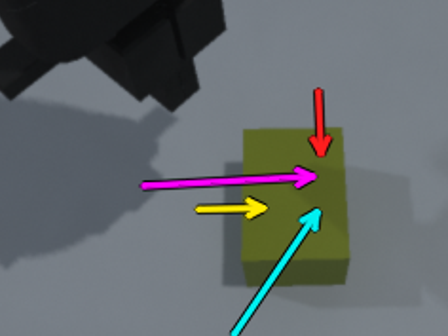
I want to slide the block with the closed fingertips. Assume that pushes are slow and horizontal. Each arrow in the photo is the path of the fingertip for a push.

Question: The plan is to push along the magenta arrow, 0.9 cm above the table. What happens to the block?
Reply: It slides, and turns clockwise by about 45° (seen from above).
